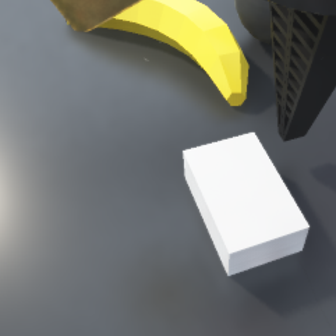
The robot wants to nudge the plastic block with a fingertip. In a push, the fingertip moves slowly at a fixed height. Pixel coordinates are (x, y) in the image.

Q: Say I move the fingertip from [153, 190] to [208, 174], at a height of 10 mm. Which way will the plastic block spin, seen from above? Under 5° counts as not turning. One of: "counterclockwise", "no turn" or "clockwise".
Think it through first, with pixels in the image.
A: In the image, it goes mostly right.
The center of mass is at [241, 200].
The push's line passes above the center of mass.
Pushing right, above the center of mass, turns it clockwise.
Answer: clockwise
